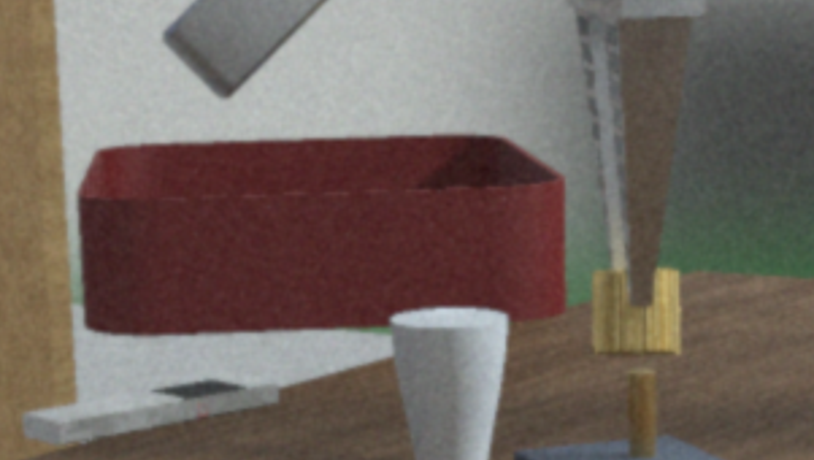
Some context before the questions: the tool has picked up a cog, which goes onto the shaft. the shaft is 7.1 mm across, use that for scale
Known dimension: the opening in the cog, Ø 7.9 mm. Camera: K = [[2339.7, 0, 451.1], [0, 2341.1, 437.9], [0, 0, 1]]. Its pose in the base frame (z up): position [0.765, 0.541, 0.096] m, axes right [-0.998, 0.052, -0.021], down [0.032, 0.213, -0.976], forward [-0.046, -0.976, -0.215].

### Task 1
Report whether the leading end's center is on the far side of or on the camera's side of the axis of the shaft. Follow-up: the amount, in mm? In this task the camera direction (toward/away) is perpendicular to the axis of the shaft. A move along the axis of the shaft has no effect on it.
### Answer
Hard to tell from this view: somewhere between 8.0 mm to the camera's side and 8.0 mm to the far side. A closer look or another angle would help.

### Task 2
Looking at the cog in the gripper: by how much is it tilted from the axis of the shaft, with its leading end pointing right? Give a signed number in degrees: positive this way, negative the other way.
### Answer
0

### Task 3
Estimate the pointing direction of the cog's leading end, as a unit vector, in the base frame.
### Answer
[0.02, 0.24, -0.97]

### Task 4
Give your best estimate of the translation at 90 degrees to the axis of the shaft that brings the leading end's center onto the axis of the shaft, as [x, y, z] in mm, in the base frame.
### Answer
[-1.3, -0.1, 0.0]

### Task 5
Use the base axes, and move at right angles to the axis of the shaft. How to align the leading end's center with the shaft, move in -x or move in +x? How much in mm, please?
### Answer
-x, 1.3 mm

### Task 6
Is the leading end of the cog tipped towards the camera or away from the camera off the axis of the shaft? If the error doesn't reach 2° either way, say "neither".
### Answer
Towards

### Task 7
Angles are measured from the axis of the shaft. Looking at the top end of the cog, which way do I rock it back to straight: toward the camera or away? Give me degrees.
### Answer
Toward the camera, 14°
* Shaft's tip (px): [641, 371]
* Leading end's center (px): [636, 352]
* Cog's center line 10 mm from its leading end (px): [636, 314]
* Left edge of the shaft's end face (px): [627, 371]
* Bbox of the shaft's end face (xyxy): [627, 369, 655, 374]
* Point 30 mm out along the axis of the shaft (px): [641, 257]
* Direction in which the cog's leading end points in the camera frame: [0.01, 1.00, -0.03]
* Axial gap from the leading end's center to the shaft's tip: 5.0 mm
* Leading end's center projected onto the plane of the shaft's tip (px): [636, 371]
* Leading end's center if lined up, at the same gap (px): [641, 352]
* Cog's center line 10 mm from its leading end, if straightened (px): [636, 314]
